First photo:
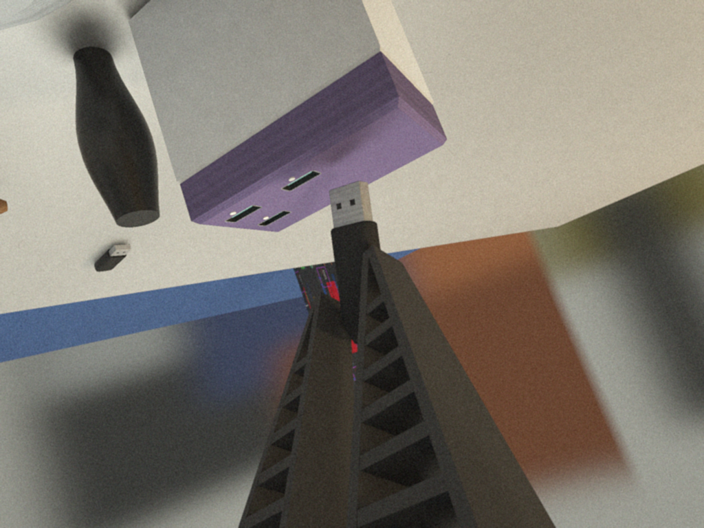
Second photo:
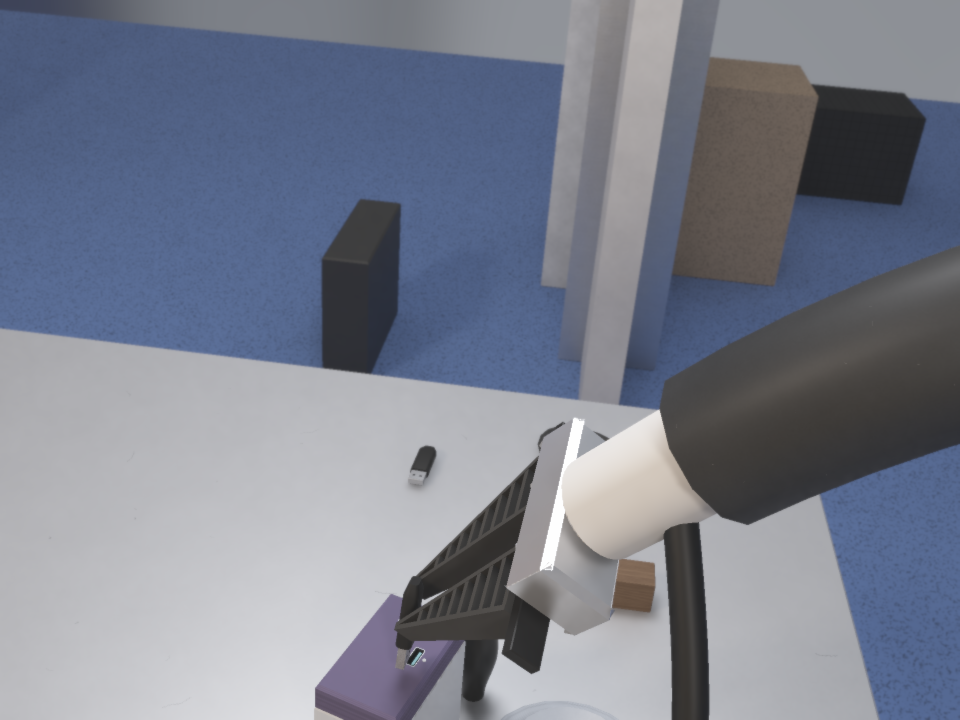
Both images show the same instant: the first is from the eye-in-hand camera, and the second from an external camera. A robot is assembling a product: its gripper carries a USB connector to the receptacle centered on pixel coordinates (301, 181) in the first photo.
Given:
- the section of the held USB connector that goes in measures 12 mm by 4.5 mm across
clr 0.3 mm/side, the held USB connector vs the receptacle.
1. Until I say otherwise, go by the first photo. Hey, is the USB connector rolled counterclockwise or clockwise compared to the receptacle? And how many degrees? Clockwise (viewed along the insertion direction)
12.3° counterclockwise
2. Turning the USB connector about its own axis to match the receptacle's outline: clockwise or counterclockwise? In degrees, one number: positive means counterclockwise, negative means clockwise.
-12.3
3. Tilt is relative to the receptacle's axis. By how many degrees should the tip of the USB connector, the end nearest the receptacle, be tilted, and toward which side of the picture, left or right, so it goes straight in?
12.2° to the left
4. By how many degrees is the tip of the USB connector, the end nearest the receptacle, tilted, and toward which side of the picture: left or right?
12.2° to the right
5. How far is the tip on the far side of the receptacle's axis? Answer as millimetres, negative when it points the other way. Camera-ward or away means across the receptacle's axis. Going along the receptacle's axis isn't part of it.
-6.0
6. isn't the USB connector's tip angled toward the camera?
yes
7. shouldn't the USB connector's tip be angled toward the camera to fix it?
no
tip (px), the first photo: (347, 186)
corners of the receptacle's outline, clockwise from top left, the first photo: (281, 188), (312, 170), (321, 173), (290, 190)
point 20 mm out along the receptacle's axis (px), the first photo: (321, 239)
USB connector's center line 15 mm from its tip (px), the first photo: (354, 235)
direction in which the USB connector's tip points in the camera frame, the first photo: [-0.13, -0.99, 0.06]
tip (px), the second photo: (402, 662)
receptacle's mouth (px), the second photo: (415, 656)
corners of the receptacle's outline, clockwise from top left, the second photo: (416, 647), (424, 650), (413, 666), (405, 663)
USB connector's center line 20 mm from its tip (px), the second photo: (407, 628)
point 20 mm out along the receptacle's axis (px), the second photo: (416, 628)
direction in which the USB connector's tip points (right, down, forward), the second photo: [-0.16, 0.94, 0.29]
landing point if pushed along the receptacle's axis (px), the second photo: (401, 675)
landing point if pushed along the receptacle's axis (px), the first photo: (338, 159)
